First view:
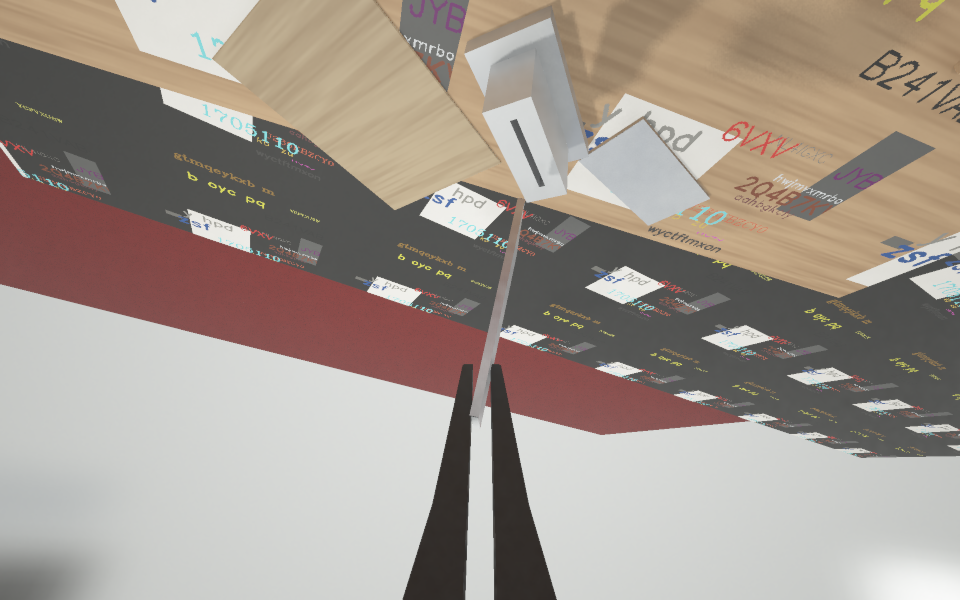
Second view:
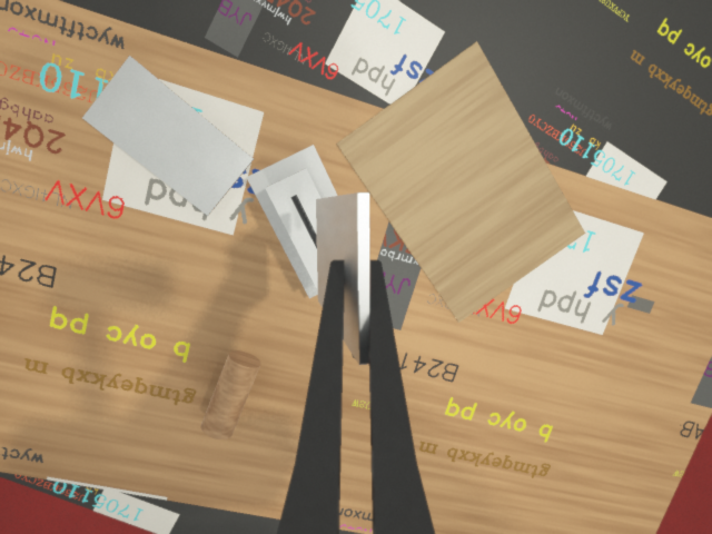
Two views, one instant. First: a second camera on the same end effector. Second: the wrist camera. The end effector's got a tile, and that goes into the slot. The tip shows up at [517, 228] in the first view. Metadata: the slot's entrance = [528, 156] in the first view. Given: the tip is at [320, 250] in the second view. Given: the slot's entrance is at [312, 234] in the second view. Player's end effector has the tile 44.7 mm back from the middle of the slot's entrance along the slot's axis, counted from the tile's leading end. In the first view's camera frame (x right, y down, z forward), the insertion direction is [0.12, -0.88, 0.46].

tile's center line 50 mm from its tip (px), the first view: [493, 337]
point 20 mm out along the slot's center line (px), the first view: [526, 187]
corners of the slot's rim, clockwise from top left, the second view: [290, 197], [296, 194], [333, 269], [328, 272]
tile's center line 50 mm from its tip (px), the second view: [341, 265]
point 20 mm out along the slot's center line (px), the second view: [313, 240]
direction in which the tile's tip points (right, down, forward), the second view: [-0.20, -0.12, 0.97]
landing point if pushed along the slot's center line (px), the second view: [316, 235]
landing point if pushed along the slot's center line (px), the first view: [524, 154]

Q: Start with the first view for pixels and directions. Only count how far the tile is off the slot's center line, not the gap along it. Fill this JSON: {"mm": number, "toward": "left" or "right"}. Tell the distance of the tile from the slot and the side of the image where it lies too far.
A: {"mm": 2.1, "toward": "left"}

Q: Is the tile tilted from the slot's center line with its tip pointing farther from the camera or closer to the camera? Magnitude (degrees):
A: closer, 5°

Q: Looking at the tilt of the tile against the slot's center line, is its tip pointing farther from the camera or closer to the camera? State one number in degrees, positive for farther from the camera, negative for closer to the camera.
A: -5

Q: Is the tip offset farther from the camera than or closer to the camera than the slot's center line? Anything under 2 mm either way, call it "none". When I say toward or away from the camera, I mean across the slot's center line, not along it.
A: none

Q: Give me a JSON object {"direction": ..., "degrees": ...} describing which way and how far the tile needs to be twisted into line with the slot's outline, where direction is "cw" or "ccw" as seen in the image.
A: {"direction": "ccw", "degrees": 25}

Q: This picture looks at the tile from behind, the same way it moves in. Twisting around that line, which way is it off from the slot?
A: Clockwise.

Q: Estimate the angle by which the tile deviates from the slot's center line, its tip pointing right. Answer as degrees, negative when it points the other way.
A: 5

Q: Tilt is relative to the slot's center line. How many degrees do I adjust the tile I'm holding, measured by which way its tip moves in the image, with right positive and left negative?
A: -5°

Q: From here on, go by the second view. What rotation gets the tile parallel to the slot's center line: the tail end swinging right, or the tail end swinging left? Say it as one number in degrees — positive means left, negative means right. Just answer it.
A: 5
